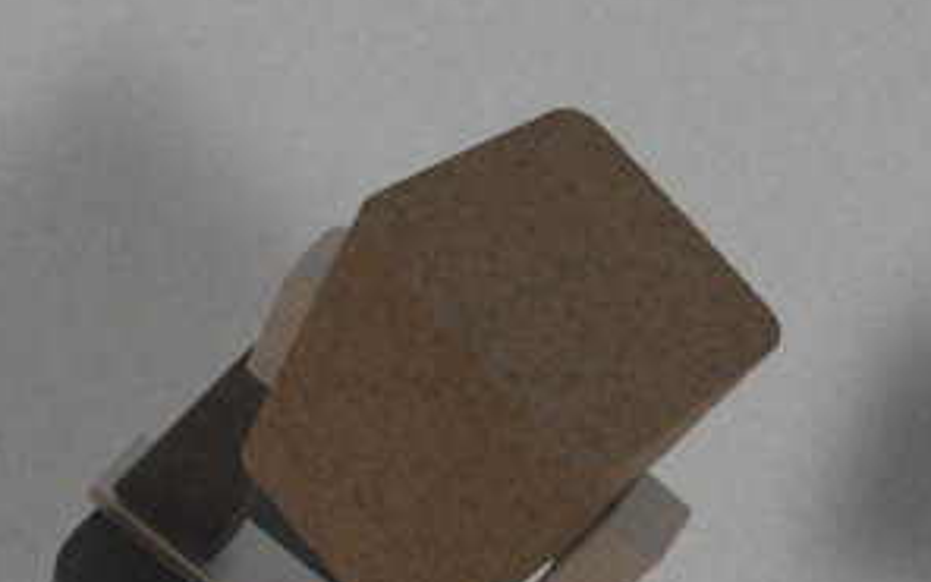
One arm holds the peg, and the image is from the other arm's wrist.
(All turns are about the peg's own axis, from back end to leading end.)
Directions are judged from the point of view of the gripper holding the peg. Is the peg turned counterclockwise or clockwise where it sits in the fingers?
Counterclockwise
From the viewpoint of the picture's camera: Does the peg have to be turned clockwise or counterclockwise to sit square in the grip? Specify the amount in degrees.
12.2° counterclockwise
